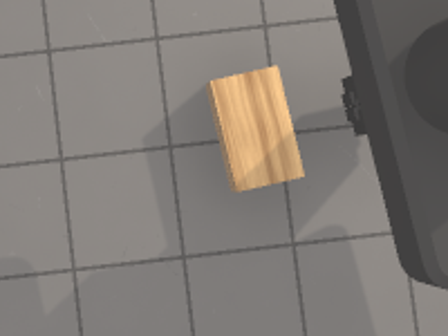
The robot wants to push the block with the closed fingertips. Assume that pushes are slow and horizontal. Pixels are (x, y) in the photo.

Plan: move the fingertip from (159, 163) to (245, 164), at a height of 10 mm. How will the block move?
It slides, and turns counterclockwise by about 20° (seen from above).

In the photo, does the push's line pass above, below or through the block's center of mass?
Below it

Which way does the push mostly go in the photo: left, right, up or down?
right
